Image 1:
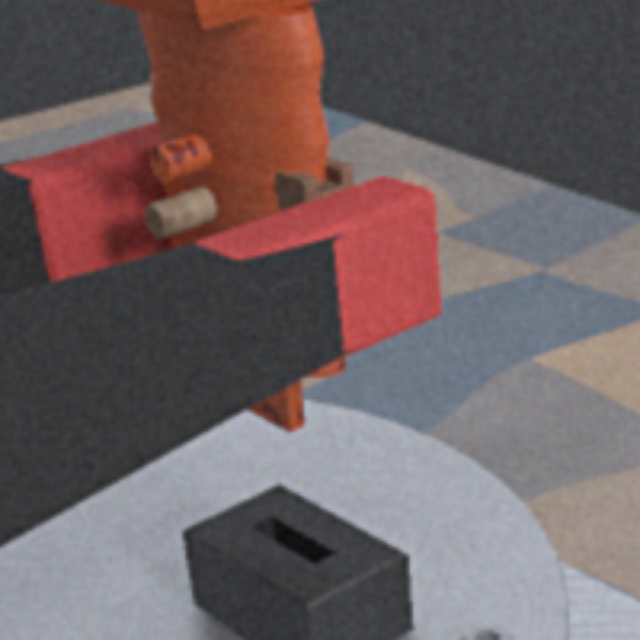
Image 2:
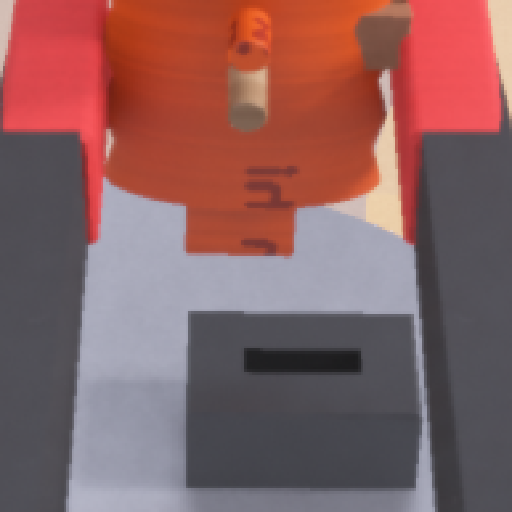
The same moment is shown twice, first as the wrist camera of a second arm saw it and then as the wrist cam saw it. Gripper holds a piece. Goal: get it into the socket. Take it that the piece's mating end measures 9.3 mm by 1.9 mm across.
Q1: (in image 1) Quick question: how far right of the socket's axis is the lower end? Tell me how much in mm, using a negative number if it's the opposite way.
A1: -1
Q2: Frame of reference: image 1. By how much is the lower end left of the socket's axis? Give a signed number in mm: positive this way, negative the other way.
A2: +1
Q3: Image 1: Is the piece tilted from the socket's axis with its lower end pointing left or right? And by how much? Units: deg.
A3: Left, 1 deg
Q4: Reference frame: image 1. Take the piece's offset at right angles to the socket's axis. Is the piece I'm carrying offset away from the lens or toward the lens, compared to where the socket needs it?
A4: It's offset away from the lens.
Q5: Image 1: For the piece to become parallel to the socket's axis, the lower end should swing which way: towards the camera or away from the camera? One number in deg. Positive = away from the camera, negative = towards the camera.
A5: -1
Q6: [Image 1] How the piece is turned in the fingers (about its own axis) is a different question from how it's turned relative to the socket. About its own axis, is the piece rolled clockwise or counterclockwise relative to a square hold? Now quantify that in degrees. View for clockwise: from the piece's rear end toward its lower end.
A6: 0 deg
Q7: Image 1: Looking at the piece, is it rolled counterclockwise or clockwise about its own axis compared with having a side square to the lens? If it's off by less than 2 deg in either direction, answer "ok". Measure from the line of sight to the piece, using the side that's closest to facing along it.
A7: Counterclockwise
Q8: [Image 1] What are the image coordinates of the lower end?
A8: (268, 415)
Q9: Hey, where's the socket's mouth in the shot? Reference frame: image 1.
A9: (292, 539)
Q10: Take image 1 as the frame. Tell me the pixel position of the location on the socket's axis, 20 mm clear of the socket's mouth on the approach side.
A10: (271, 356)
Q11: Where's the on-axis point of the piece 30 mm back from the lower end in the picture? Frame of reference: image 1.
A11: (235, 111)
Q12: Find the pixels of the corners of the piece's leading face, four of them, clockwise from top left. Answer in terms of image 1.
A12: (234, 403), (248, 397), (303, 426), (289, 433)
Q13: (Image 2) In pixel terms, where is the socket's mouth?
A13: (302, 361)
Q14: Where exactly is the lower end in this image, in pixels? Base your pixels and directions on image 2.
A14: (239, 248)
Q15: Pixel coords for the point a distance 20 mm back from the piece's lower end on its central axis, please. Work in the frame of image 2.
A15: (246, 66)
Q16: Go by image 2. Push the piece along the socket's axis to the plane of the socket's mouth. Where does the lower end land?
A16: (237, 336)
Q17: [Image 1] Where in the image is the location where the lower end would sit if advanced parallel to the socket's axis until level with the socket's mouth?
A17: (280, 508)
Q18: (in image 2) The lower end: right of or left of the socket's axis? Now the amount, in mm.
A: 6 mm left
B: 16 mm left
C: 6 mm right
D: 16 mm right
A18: A
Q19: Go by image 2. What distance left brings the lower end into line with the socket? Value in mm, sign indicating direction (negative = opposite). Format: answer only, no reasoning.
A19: -6
